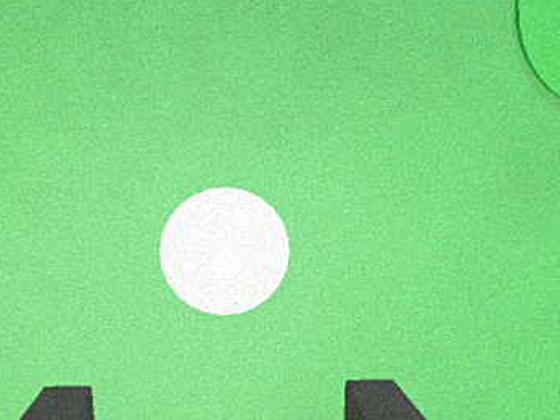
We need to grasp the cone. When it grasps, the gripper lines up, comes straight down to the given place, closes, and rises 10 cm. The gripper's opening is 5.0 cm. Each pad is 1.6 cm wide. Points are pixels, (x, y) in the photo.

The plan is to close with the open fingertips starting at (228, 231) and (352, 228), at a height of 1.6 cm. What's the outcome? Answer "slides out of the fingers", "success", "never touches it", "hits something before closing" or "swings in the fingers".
hits something before closing
